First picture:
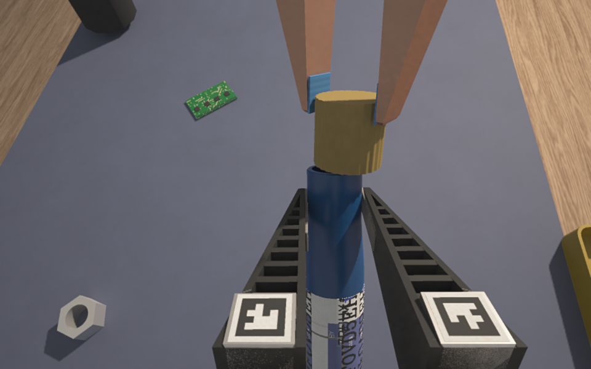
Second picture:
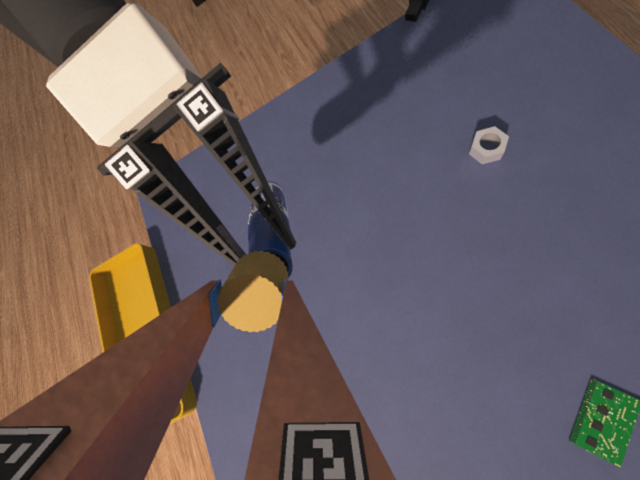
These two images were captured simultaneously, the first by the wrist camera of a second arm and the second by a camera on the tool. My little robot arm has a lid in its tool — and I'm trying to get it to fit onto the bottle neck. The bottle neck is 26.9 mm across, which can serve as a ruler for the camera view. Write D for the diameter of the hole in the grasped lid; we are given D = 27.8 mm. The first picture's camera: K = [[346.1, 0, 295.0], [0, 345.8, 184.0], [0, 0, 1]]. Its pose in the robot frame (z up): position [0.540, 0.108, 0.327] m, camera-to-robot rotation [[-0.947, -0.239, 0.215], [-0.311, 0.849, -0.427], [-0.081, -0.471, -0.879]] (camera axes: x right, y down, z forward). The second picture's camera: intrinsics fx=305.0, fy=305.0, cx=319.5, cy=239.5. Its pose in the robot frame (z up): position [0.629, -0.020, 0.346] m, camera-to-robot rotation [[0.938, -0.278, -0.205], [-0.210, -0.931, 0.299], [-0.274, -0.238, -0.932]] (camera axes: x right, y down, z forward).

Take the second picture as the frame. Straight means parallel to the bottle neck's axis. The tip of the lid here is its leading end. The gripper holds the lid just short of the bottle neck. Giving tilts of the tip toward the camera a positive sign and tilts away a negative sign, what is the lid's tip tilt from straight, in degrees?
-7°
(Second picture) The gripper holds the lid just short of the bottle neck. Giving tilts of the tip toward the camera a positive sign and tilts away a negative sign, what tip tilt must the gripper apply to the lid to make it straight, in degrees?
+7°
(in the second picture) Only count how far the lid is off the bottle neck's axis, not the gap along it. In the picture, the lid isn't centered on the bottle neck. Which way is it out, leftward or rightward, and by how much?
Leftward, 5.2 mm
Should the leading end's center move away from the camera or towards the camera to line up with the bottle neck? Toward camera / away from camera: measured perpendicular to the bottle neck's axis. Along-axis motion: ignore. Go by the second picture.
towards
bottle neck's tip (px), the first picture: (334,168)
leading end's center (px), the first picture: (347,162)
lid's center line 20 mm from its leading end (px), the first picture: (349,121)
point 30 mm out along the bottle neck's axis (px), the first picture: (334,104)
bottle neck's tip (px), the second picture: (269,268)
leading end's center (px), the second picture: (260,276)
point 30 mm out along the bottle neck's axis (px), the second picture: (270,300)
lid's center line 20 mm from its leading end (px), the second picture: (254,293)
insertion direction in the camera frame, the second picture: [-0.15, -0.45, 0.88]
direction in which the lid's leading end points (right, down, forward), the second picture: [-0.02, -0.32, 0.95]
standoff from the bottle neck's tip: 3.2 mm
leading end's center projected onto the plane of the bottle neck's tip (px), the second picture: (260,273)
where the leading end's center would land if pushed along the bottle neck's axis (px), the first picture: (347,168)
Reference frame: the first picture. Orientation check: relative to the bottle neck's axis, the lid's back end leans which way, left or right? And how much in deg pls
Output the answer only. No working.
3 degrees right
